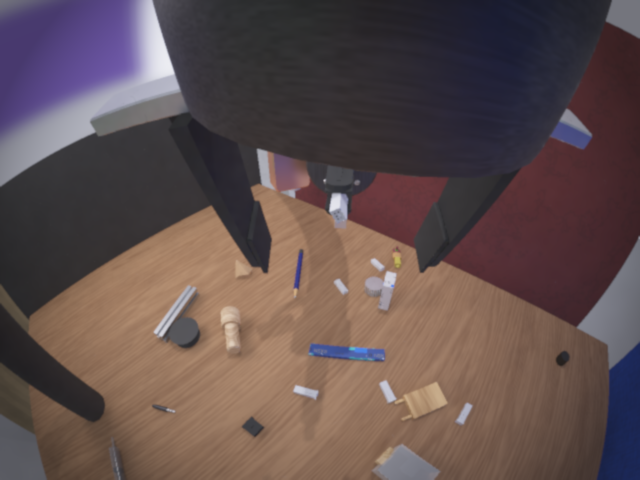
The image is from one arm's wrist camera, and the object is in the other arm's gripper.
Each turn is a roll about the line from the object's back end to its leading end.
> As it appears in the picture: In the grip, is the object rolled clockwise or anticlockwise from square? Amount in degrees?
anticlockwise, 29°
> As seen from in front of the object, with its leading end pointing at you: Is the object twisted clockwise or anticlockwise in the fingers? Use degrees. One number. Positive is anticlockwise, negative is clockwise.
+29
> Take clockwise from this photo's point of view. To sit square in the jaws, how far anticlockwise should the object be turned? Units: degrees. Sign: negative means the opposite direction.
-29
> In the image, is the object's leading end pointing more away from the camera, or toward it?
toward
